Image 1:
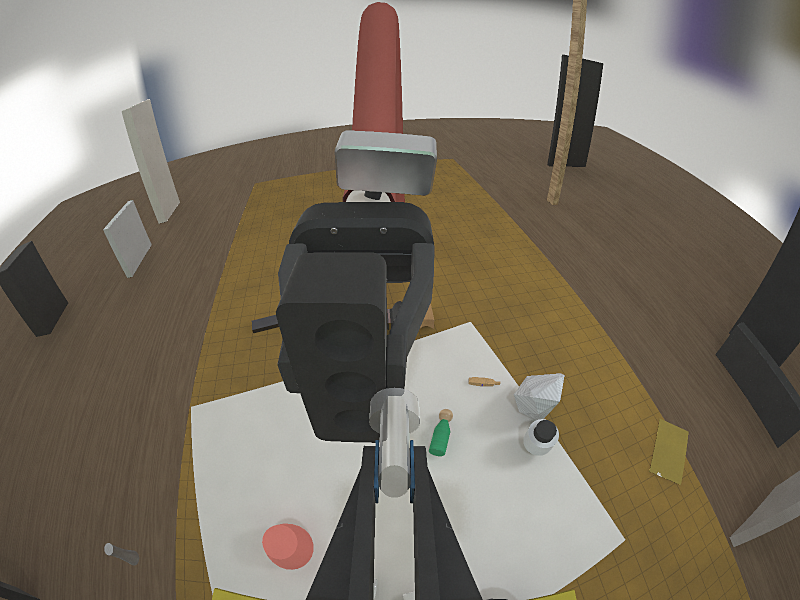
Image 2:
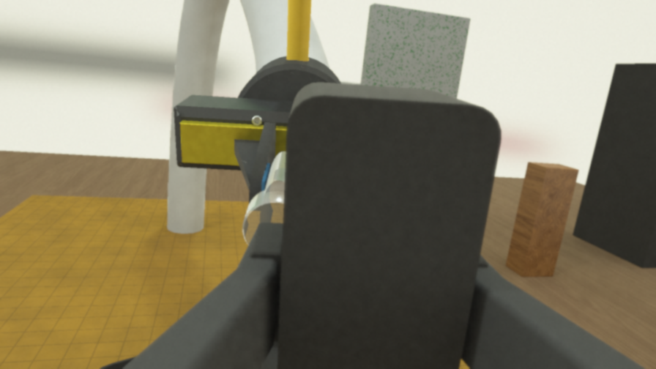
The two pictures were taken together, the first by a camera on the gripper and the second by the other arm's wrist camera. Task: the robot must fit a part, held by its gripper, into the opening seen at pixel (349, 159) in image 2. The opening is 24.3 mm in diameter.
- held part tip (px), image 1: (394, 402)
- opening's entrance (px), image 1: (343, 342)
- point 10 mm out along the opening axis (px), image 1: (341, 360)
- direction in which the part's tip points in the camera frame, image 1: [-0.01, -0.57, 0.82]
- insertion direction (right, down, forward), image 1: [-0.01, -0.63, 0.78]
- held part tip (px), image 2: (275, 231)
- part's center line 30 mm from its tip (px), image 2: (281, 194)
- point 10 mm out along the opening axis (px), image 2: (346, 151)
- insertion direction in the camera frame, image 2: [0.04, 0.29, -0.96]
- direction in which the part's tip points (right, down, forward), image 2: [0.03, 0.37, -0.93]
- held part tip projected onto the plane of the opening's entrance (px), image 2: (273, 245)
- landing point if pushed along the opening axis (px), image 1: (394, 383)

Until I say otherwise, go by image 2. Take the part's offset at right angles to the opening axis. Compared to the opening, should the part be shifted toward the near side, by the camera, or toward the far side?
Toward the near side, 26.1 mm.

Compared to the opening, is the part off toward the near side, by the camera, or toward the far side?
Toward the far side, 26.1 mm.

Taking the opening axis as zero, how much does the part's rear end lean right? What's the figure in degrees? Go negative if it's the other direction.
0

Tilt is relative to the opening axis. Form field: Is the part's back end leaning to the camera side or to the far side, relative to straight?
The back end leans 5° to the camera side.

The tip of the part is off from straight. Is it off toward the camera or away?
away
